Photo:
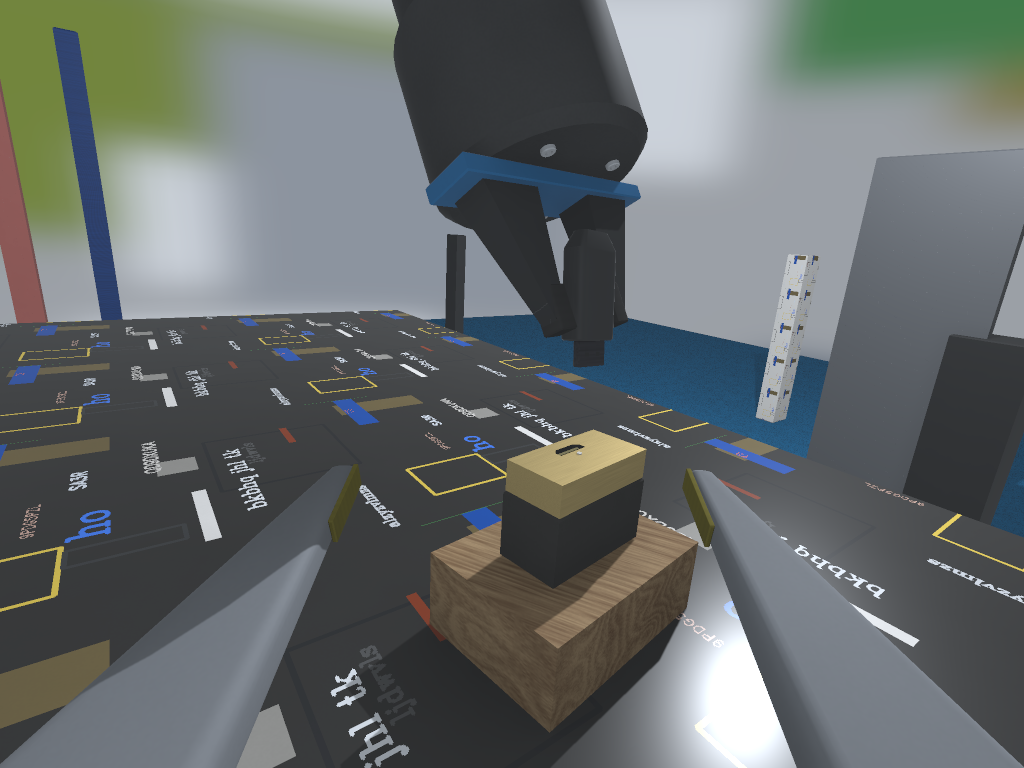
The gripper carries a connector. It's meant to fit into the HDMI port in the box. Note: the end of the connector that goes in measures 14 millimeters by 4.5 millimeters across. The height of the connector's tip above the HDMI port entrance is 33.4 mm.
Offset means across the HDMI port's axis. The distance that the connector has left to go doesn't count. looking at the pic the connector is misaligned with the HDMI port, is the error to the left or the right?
to the right

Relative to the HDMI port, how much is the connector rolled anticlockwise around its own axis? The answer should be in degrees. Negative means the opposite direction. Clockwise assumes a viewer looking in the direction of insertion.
0

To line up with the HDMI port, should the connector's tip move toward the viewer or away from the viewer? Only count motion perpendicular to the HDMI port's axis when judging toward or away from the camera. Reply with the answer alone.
away

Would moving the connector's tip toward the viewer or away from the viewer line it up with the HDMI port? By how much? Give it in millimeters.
away, 2.9 mm

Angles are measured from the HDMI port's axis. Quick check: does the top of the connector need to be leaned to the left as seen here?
No.

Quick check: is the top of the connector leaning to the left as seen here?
Yes.

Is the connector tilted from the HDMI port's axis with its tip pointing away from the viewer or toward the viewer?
toward
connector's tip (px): (586, 365)
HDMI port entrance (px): (568, 449)
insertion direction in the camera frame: [-0.06, 0.96, 0.29]
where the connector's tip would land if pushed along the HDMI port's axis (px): (578, 453)
